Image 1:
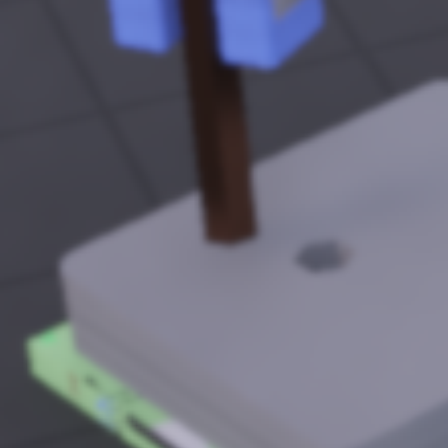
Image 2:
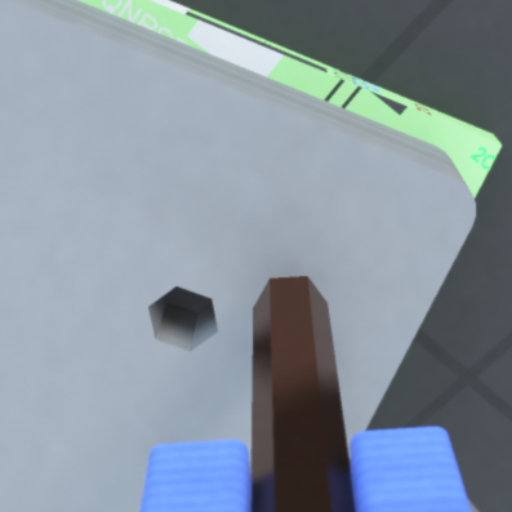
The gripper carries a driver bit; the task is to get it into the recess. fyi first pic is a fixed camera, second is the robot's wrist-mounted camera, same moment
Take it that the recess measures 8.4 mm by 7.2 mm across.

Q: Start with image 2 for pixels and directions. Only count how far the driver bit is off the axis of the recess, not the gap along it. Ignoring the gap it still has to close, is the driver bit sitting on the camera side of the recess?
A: Yes
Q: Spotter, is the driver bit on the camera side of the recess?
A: Yes
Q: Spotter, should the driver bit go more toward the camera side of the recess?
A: No
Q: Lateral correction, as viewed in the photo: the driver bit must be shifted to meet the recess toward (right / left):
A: Left
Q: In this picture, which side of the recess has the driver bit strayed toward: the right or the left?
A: It has strayed toward the right.
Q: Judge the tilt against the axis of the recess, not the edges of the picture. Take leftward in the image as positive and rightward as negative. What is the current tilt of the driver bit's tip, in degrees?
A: 2°
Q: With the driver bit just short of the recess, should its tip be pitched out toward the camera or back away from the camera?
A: Back away from the camera
